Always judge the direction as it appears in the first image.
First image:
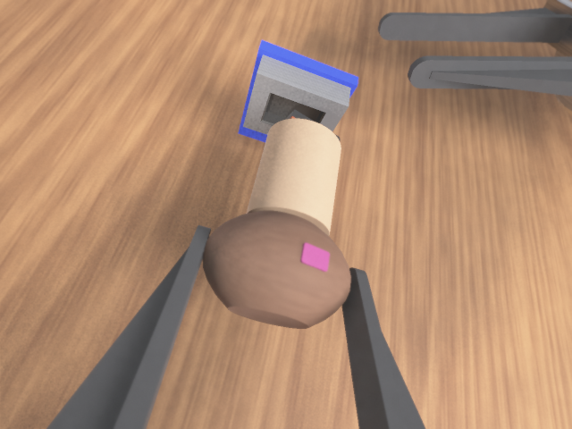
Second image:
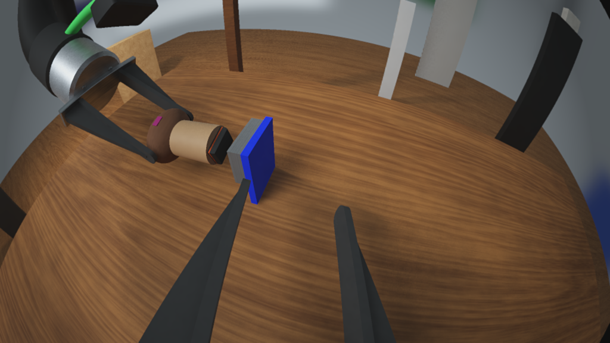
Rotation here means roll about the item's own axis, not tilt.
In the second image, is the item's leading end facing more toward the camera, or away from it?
toward
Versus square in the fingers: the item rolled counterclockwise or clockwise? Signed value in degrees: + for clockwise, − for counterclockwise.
16
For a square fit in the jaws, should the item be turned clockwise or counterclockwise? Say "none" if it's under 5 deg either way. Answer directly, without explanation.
counterclockwise
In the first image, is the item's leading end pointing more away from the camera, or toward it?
away
